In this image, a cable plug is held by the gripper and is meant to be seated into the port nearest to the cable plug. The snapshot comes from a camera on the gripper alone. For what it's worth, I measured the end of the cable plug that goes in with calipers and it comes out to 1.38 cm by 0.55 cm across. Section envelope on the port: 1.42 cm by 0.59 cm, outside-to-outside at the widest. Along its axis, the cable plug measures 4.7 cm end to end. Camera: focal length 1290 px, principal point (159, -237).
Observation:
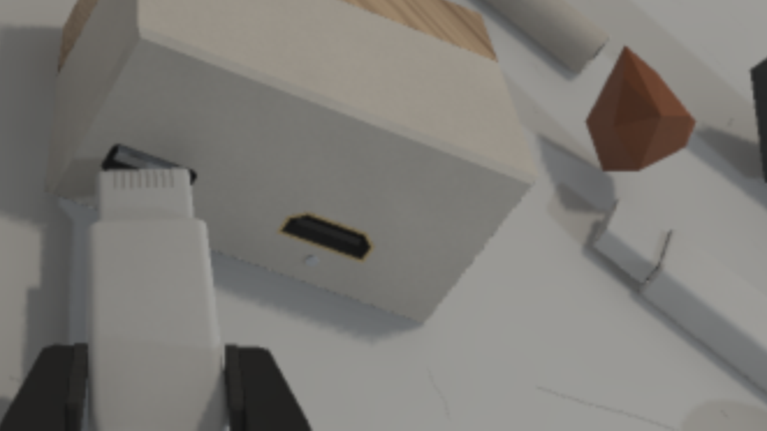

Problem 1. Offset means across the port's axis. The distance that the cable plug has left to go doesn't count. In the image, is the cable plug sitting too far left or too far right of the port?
Left
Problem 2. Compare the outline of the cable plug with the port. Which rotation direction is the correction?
Clockwise
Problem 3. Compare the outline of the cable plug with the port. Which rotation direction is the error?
Counterclockwise
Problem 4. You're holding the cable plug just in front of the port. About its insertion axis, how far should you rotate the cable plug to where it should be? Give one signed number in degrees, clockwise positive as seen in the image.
+24.4°
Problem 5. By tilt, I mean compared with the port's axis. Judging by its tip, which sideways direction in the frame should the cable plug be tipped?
Right
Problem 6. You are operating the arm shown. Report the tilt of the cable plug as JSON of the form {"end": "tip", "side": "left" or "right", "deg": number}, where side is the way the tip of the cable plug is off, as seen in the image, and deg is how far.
{"end": "tip", "side": "left", "deg": 3.6}
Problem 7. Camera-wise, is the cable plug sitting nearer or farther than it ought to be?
nearer
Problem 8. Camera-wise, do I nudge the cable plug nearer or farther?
farther
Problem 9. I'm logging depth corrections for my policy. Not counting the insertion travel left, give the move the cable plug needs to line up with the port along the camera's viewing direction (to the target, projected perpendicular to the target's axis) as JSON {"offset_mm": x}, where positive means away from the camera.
{"offset_mm": 1}
